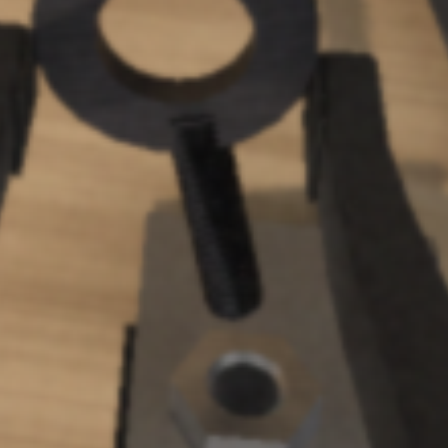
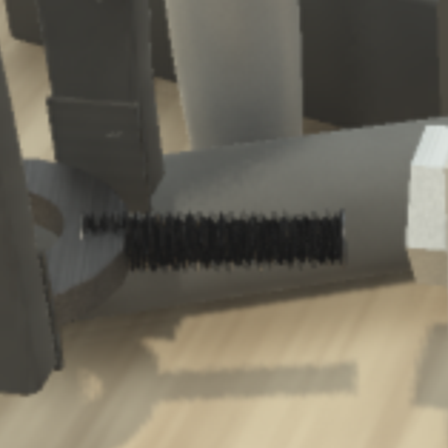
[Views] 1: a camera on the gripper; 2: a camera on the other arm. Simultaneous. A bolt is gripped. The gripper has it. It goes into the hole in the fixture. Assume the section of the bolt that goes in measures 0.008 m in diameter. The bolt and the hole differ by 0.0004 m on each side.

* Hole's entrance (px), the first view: [246, 383]
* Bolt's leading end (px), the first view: [234, 298]
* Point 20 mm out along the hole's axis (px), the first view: [258, 261]
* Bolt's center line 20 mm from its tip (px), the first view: [208, 179]
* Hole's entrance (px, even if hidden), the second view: [421, 204]
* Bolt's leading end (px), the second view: [345, 239]
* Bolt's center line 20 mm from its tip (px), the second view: [182, 241]
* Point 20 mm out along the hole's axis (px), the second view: [264, 192]
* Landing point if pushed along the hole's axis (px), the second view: [419, 245]
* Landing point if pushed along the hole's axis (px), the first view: [229, 354]
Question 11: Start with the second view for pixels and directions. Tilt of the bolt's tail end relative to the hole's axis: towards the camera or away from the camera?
Towards
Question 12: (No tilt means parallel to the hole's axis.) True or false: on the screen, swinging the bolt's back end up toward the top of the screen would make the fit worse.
False
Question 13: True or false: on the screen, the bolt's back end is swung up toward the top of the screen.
False
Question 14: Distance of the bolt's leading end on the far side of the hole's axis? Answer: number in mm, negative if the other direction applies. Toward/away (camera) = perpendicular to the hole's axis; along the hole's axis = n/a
1
